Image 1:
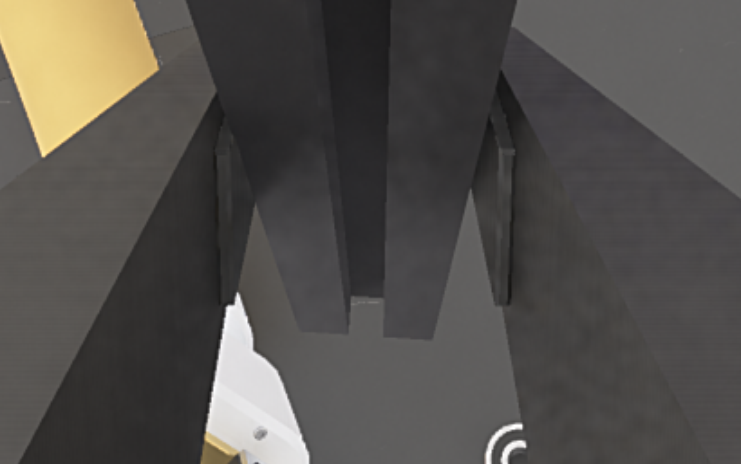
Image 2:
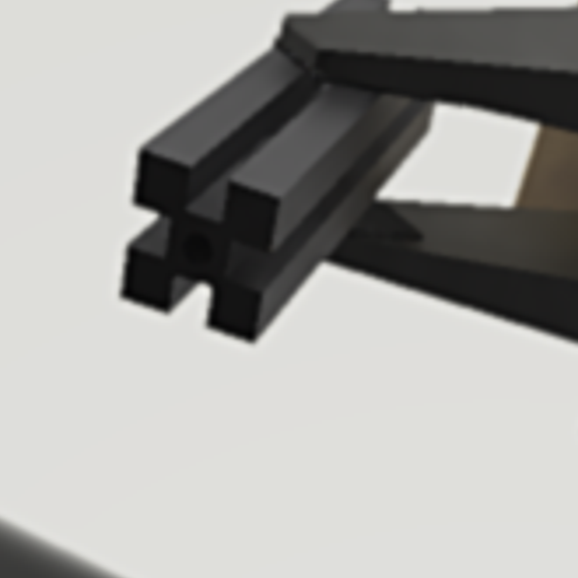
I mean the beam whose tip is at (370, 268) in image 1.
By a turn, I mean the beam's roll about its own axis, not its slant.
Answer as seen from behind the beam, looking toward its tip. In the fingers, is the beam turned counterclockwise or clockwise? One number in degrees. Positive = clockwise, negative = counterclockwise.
4

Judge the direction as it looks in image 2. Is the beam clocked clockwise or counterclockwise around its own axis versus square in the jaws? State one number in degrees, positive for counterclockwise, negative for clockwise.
4

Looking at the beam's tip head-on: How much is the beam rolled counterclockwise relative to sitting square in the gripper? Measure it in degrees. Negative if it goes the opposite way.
4

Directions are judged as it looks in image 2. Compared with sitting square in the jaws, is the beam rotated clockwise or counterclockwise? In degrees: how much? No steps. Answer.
Counterclockwise, 4 degrees
